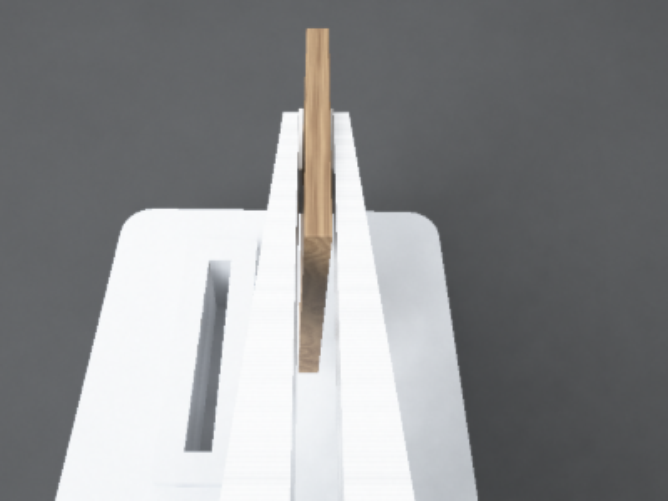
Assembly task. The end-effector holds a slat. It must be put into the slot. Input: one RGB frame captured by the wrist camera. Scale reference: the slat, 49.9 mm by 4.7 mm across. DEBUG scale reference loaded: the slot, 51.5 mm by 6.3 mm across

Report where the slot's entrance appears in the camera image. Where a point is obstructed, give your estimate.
(210, 345)

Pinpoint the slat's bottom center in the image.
(308, 275)

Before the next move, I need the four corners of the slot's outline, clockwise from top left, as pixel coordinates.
(209, 259), (231, 259), (211, 451), (184, 451)

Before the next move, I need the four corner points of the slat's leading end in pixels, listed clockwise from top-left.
(301, 192), (317, 192), (318, 373), (298, 373)

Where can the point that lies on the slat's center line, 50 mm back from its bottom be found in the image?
(315, 159)

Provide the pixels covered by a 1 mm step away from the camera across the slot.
3.7

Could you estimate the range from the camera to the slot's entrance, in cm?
19.4 cm

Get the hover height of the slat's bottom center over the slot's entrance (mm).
12.8 mm

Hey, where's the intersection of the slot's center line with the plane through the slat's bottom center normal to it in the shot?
(205, 319)

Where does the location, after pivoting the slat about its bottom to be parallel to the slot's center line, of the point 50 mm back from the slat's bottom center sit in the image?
(311, 140)

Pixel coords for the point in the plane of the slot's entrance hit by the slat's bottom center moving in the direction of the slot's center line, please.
(308, 301)

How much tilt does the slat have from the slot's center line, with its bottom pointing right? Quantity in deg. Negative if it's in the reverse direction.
-0.4

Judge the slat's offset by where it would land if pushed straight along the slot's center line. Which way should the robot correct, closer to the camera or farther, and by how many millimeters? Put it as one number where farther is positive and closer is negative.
-9.6 mm

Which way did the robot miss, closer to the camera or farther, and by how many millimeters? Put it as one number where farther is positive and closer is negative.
+9.6 mm

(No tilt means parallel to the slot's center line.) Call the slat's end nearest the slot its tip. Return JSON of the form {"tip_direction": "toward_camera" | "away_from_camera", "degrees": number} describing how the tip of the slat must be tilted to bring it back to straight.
{"tip_direction": "toward_camera", "degrees": 5.8}
